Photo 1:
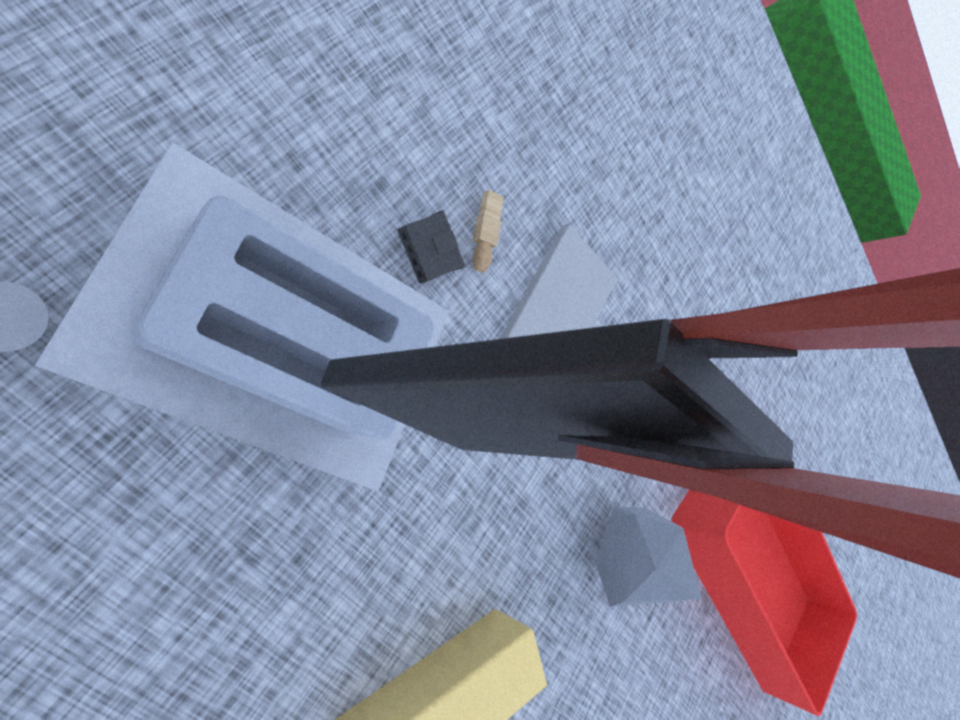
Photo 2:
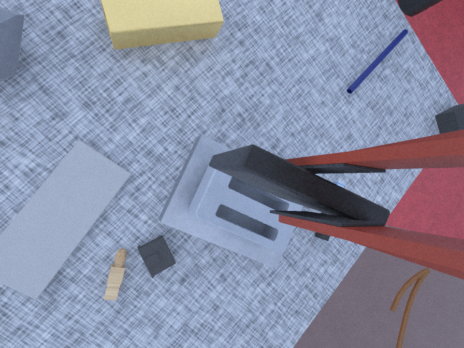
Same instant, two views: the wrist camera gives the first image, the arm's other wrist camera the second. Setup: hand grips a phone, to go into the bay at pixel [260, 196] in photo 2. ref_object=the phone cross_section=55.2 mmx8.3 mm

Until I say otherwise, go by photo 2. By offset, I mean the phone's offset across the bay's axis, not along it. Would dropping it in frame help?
Yes
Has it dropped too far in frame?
No
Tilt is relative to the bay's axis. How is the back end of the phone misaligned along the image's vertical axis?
Tilted down
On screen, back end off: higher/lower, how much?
Lower, 3°
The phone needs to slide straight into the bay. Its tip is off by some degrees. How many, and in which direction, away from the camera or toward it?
8 degrees, away from the camera.
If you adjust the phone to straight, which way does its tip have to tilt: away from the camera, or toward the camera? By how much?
Toward the camera, 8 degrees
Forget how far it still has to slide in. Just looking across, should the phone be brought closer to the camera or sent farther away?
farther away
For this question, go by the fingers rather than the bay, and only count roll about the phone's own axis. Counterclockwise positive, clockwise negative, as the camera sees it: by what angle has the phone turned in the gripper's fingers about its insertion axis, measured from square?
-20°
